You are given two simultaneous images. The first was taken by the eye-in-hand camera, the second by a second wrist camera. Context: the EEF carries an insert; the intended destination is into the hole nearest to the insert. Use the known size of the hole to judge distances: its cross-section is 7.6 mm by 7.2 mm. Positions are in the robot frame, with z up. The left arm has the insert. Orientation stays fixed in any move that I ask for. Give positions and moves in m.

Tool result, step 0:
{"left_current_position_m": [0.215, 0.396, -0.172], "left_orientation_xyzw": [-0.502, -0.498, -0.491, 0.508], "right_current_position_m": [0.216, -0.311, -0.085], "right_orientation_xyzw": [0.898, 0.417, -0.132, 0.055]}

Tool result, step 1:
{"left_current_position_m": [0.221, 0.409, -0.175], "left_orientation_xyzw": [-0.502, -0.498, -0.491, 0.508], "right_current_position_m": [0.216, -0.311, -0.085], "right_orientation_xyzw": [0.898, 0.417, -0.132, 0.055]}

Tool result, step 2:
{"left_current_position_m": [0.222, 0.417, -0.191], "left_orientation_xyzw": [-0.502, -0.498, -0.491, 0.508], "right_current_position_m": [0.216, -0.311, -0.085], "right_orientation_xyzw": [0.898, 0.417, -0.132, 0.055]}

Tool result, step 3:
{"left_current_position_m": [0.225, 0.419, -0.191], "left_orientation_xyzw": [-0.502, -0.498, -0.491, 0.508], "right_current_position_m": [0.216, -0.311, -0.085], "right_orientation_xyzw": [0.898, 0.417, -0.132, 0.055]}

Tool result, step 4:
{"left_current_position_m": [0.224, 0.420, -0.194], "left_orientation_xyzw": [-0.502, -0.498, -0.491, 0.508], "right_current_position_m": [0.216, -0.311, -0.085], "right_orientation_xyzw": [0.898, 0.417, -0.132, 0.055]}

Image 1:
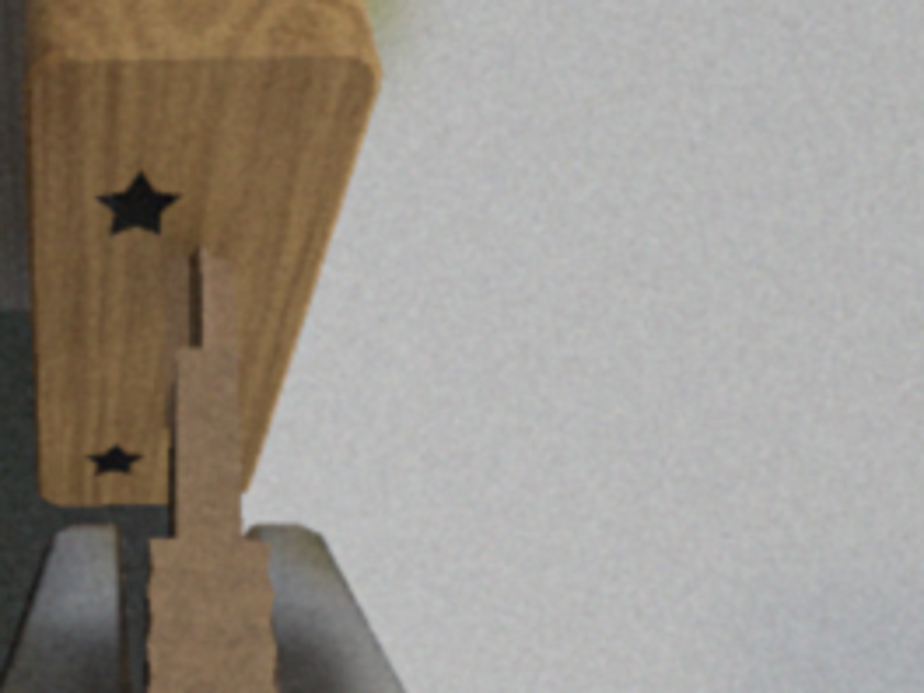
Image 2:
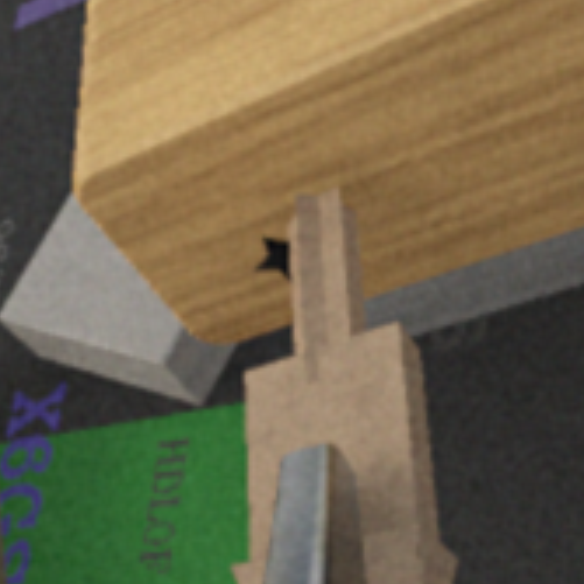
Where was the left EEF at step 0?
[0.215, 0.396, -0.172]
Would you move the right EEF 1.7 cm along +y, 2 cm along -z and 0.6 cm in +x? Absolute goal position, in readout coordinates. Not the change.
[0.222, -0.294, -0.105]
